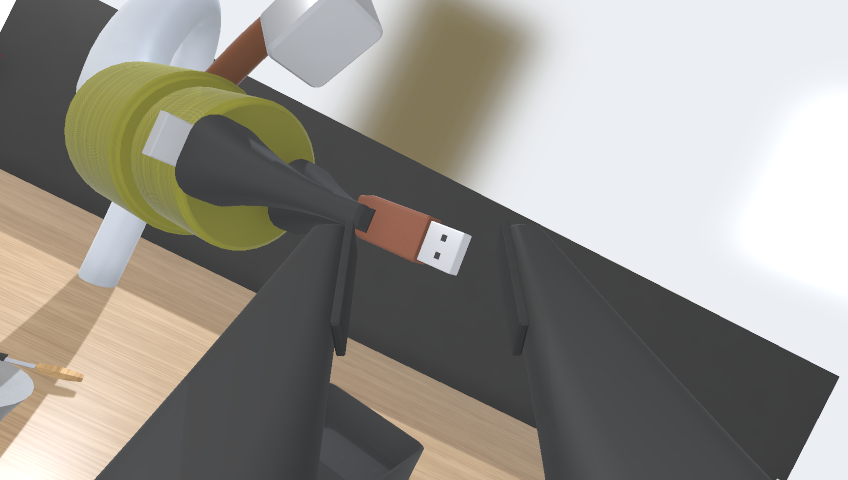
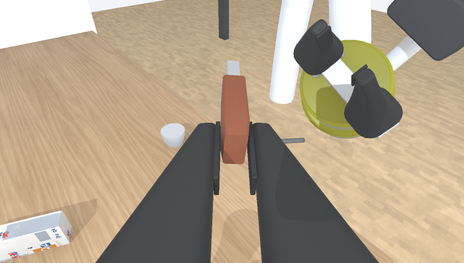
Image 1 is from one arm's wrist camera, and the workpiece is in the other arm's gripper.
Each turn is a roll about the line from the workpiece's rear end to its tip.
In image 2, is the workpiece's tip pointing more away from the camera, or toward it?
Away
